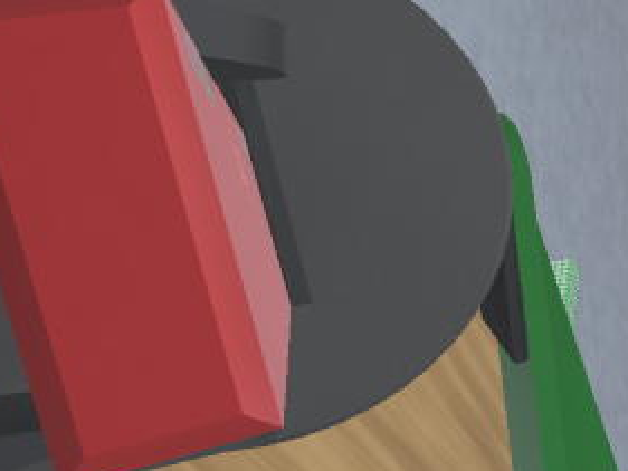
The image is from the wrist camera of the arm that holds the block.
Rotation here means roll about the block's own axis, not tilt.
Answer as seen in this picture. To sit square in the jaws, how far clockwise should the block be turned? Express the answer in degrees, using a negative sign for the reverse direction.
14

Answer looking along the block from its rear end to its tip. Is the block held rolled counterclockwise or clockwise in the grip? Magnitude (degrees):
14° counterclockwise

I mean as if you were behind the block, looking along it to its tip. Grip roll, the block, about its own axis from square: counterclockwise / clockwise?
Counterclockwise

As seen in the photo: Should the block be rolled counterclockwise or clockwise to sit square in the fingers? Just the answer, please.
Clockwise
